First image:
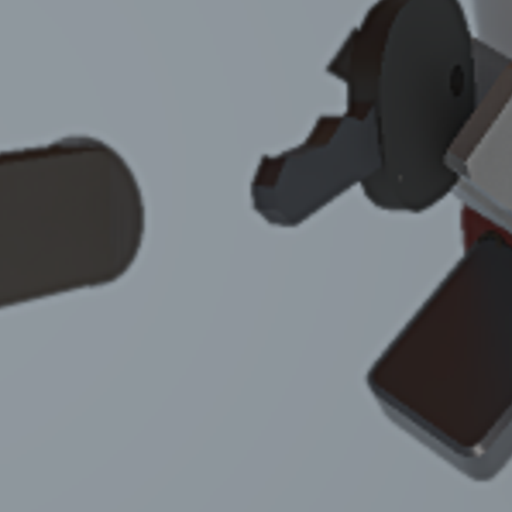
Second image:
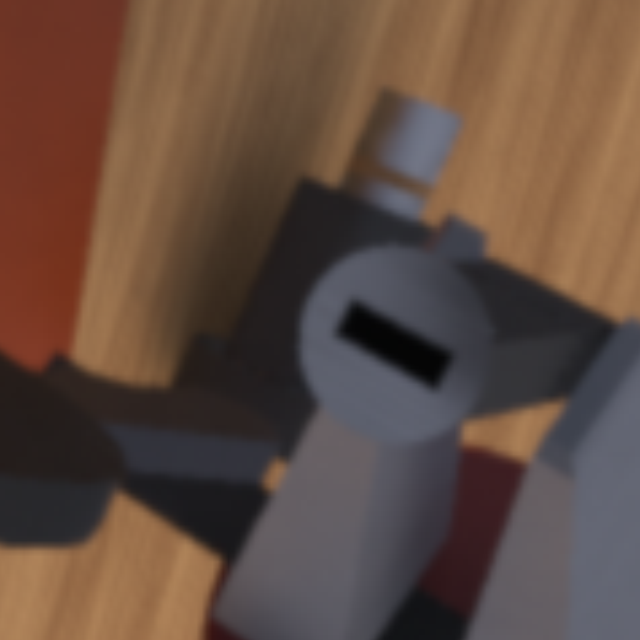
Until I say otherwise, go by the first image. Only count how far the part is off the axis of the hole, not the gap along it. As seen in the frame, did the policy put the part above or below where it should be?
Below
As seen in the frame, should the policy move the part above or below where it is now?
Above
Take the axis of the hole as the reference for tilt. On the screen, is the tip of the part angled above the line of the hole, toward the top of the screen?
No
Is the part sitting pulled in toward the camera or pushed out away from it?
Pulled in toward the camera, 4.4 mm.
